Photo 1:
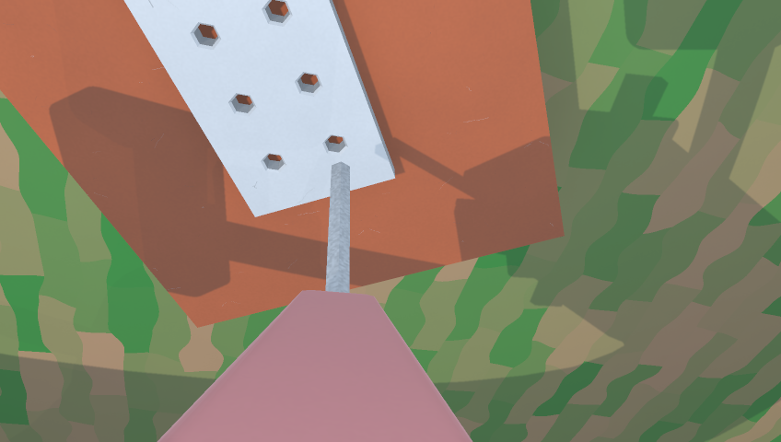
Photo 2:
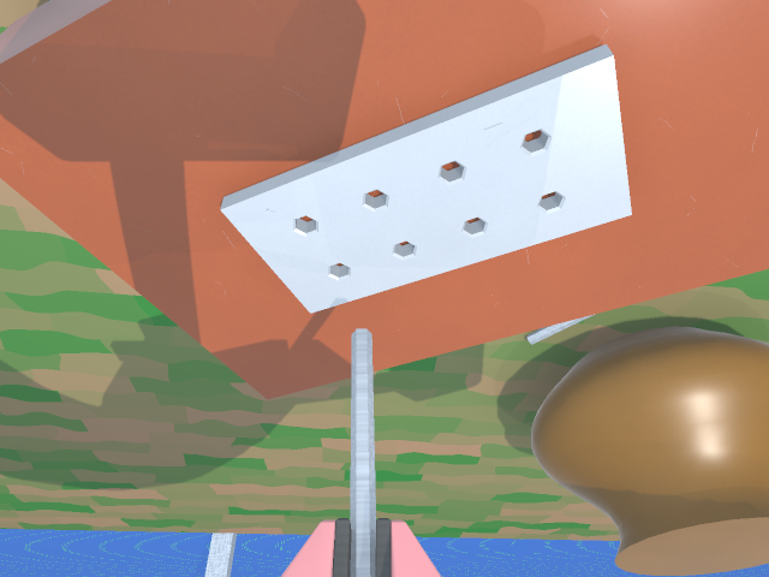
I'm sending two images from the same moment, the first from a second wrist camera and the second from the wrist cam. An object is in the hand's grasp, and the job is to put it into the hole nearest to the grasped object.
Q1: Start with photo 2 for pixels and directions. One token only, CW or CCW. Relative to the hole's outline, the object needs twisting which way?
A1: CCW

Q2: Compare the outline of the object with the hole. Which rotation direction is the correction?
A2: Counterclockwise

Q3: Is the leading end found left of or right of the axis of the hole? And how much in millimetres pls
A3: right, 5.8 mm

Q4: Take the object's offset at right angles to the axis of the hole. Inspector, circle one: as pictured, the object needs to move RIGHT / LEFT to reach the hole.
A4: Left

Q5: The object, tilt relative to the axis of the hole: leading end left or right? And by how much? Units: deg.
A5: left, 0.7 degrees

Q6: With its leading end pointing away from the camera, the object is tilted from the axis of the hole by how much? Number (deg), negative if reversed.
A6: +0.3

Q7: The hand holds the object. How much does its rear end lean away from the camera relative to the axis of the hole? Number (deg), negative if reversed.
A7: -0.3

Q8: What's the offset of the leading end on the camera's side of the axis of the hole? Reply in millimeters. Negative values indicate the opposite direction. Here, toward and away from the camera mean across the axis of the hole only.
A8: -0.8

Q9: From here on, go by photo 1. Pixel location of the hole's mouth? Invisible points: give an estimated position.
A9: [335, 145]

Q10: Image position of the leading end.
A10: [340, 169]

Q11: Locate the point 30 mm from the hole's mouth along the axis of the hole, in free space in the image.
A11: [332, 223]

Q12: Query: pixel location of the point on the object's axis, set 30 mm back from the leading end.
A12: [338, 263]

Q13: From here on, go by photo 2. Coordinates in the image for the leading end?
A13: [361, 333]

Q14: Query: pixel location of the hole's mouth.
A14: [339, 272]

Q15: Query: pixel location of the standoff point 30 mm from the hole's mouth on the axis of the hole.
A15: [334, 374]

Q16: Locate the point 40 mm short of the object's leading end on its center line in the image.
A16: [363, 512]

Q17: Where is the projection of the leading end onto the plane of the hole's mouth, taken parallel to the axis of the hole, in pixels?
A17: [362, 274]

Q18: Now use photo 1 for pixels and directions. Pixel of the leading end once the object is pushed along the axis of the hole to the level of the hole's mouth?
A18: [341, 125]

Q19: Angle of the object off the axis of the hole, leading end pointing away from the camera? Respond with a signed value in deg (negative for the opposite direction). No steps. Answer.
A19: +0.7

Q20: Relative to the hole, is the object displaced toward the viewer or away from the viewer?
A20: Toward the viewer

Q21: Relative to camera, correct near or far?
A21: Far
